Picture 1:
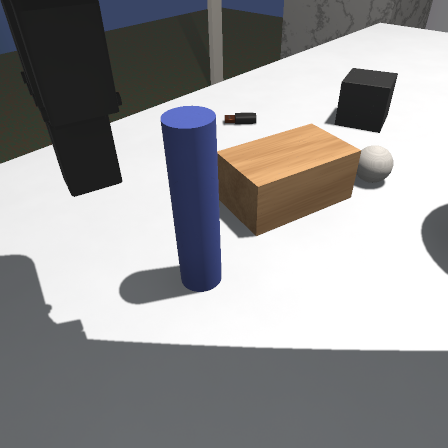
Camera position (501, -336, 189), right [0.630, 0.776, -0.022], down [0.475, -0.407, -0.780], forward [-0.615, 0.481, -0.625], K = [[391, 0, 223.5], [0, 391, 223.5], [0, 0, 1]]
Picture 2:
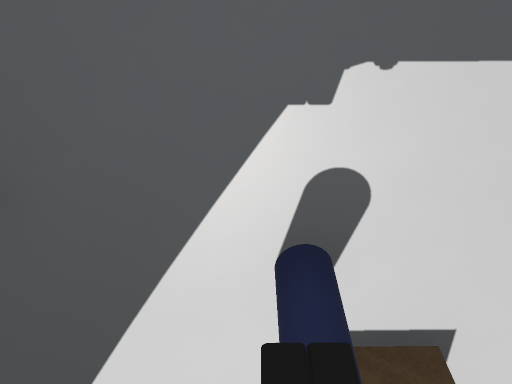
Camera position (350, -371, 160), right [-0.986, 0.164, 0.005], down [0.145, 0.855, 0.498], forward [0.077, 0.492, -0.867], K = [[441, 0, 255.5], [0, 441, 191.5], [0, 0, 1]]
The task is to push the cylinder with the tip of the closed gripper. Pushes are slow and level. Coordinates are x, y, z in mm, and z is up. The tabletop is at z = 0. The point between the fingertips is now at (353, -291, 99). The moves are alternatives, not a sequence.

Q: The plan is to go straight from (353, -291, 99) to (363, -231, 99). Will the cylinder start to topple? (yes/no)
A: yes

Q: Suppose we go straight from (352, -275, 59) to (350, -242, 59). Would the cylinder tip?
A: Yes

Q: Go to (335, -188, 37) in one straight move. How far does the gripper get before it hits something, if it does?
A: About 36 mm
